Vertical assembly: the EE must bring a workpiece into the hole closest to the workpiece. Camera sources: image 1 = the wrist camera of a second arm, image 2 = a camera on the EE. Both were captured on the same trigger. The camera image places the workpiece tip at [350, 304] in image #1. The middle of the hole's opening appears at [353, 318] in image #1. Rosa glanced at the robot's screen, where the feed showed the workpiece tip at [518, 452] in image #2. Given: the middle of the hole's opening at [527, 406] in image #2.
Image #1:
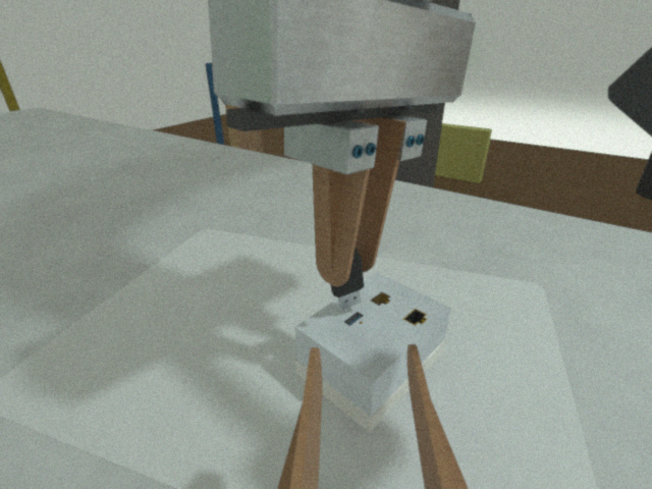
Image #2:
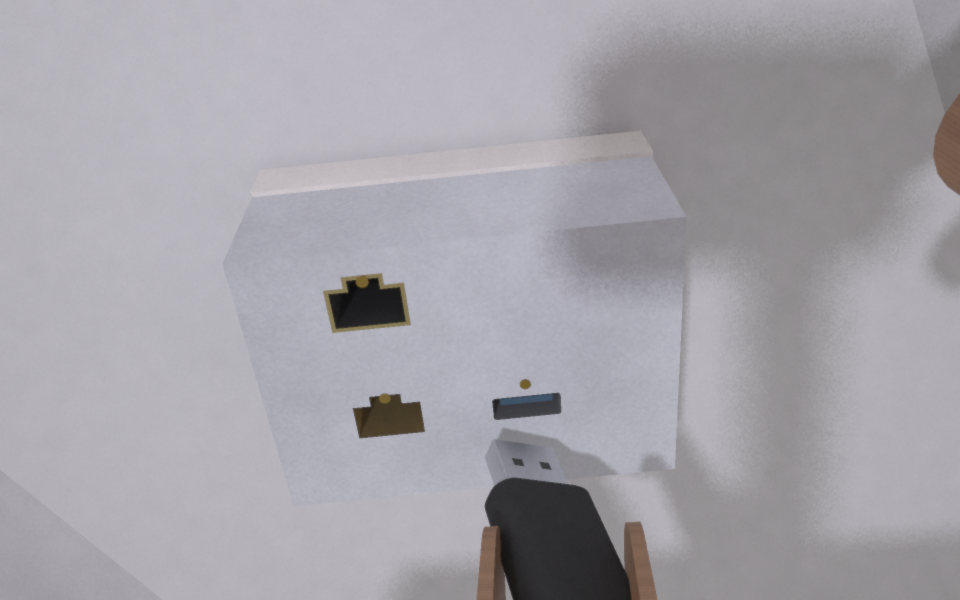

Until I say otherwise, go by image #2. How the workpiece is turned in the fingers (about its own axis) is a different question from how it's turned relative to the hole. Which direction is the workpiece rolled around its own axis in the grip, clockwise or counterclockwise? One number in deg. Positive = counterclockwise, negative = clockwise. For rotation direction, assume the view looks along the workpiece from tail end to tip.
-26

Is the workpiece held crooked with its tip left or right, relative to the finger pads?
left

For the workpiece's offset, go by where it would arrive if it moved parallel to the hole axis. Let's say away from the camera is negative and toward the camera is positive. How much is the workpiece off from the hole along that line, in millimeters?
-5.0 mm

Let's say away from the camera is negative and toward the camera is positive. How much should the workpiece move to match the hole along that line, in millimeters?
+5.0 mm

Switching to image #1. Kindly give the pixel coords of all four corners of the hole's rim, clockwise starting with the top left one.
[343, 321], [357, 311], [364, 315], [349, 326]

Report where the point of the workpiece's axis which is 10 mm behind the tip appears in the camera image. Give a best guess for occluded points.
[348, 291]

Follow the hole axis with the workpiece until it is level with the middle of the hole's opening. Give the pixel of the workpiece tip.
[349, 312]

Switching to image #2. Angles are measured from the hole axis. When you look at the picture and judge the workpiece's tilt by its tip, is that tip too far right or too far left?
The tip is too far left.

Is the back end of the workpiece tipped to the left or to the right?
right

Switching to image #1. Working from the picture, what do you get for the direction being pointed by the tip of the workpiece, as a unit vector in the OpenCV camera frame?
[0.13, 0.79, 0.59]

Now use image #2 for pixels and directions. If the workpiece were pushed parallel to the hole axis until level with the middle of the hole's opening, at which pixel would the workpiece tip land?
[515, 428]

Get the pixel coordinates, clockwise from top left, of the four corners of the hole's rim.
[491, 399], [560, 392], [561, 413], [494, 420]

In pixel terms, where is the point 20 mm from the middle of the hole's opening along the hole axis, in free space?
[538, 485]

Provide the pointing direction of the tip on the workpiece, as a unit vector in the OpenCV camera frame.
[-0.22, -0.51, 0.83]

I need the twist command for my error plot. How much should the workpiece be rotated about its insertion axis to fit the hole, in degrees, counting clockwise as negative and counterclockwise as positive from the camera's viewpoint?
26°

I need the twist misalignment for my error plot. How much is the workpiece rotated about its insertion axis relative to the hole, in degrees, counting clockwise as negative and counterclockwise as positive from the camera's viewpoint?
-26°
